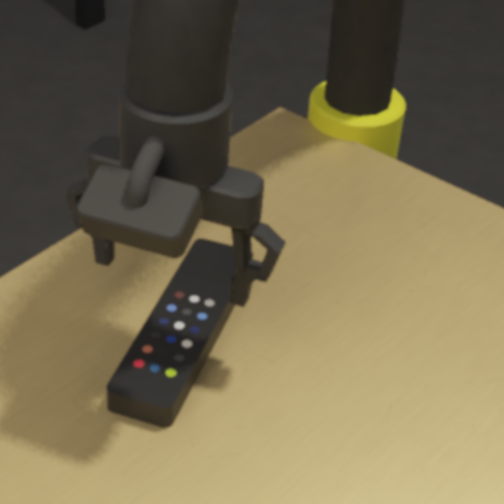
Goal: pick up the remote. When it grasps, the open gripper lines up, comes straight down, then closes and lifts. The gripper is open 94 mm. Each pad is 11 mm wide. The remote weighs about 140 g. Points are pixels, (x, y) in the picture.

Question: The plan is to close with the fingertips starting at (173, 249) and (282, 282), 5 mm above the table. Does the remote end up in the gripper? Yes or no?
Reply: Yes
